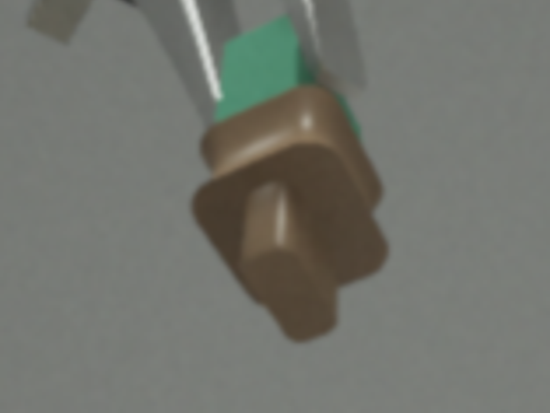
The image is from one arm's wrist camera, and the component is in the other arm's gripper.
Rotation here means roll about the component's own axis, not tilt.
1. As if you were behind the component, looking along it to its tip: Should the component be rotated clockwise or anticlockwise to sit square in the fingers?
clockwise
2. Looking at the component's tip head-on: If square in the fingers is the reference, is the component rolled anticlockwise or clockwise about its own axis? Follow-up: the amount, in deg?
clockwise, 28 degrees
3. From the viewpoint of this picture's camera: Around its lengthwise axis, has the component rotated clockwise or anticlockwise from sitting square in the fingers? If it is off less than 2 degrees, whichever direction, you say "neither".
clockwise
